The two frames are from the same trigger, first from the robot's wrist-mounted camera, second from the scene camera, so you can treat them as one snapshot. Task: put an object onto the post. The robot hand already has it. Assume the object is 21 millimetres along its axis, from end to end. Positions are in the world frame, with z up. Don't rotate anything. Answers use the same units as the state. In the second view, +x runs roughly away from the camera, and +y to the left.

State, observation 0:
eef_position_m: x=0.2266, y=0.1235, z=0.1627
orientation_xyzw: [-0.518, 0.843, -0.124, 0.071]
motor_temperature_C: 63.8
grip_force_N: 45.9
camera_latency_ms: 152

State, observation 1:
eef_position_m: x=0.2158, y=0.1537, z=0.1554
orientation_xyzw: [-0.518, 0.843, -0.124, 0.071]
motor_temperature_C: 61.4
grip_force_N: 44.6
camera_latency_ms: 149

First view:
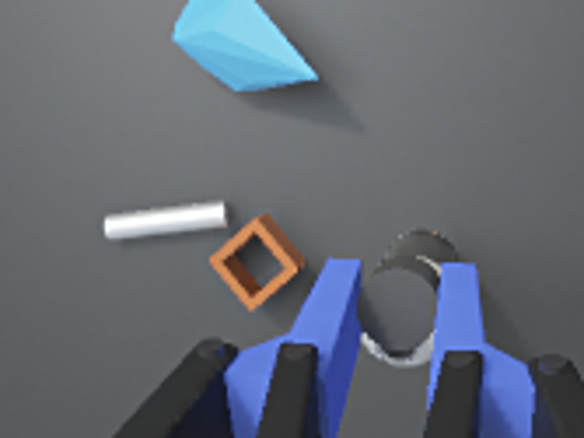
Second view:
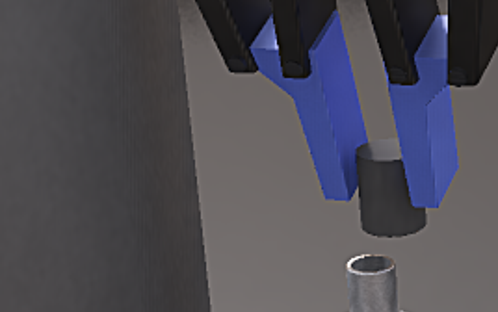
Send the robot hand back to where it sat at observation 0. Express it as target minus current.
x=0.0108, y=-0.0302, z=0.0073
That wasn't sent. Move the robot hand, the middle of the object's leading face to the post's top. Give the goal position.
x=0.2058, y=0.1611, z=0.1496
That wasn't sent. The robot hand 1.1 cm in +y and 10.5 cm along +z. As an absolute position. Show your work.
Now at x=0.2158, y=0.1537, z=0.1554
Move by x=0.0000, y=0.0110, z=0.1050
x: 0.2158 + 0.0000 = 0.2158
y: 0.1537 + 0.0110 = 0.1647
z: 0.1554 + 0.1050 = 0.2604
=> x=0.2158, y=0.1647, z=0.2604
